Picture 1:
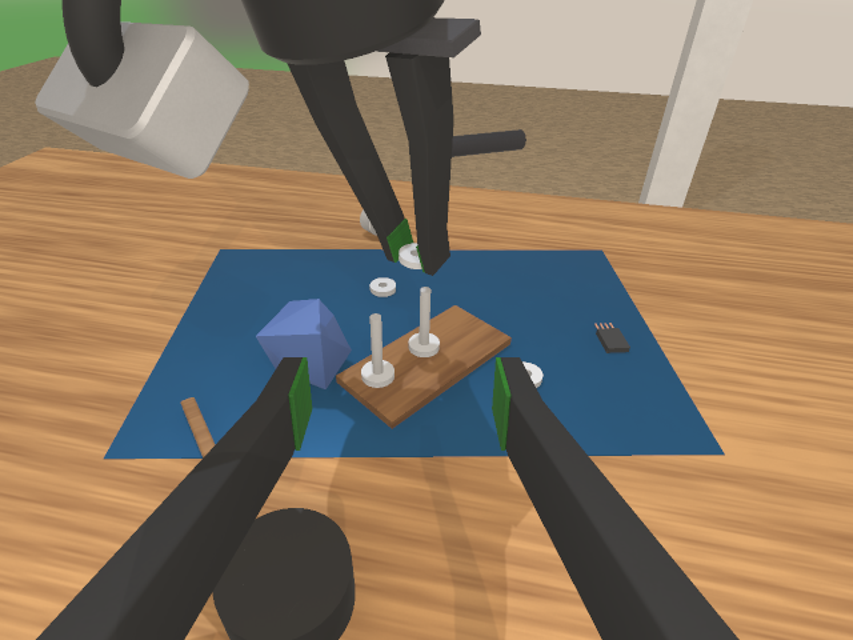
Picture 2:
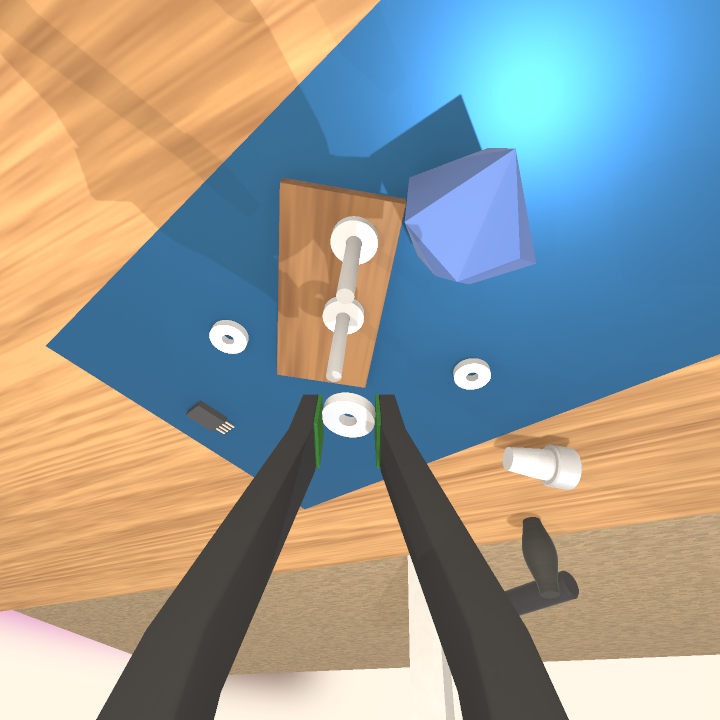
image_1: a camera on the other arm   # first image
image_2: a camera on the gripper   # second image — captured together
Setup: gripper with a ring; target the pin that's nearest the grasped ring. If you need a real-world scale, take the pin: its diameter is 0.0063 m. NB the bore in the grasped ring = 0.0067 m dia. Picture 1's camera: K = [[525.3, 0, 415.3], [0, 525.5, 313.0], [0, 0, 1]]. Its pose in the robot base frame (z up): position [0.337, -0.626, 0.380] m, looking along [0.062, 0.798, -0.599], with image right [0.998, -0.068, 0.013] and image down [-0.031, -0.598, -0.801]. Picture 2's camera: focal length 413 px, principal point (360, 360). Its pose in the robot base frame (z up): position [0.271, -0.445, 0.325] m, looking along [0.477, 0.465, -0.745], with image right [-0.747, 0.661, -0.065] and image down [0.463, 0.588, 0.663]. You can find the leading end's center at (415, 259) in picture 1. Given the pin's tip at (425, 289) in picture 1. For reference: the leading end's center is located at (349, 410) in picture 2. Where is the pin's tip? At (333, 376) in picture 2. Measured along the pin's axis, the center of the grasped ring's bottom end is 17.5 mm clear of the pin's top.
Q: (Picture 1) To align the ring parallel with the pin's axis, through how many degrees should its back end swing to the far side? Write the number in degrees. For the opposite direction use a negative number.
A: +4

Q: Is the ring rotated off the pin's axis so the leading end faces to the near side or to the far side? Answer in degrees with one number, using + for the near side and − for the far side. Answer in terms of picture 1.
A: -4

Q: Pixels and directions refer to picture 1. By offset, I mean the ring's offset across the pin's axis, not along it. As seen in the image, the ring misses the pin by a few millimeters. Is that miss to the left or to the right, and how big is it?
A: To the left, 6.2 mm

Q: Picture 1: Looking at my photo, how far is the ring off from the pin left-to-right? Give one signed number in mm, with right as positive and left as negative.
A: -6.2 mm

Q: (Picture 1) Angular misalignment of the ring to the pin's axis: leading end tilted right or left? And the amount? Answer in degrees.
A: 4° left

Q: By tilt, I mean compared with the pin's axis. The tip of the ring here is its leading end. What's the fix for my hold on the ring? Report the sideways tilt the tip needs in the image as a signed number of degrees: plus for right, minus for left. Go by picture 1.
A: 4°

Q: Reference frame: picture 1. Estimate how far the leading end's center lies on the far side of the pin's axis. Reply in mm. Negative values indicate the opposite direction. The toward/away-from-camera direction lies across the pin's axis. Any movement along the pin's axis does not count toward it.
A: +5.2
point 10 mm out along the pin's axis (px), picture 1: (426, 275)
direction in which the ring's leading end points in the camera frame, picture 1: [-0.07, 0.76, 0.65]
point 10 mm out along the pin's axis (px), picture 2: (330, 394)
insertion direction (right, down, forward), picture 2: [0.07, -0.66, 0.75]
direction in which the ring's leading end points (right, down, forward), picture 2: [0.16, -0.64, 0.75]
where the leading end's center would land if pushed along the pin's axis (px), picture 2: (353, 378)
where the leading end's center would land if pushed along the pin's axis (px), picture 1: (415, 284)

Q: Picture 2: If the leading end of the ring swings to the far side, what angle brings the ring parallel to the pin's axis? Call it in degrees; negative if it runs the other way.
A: 0
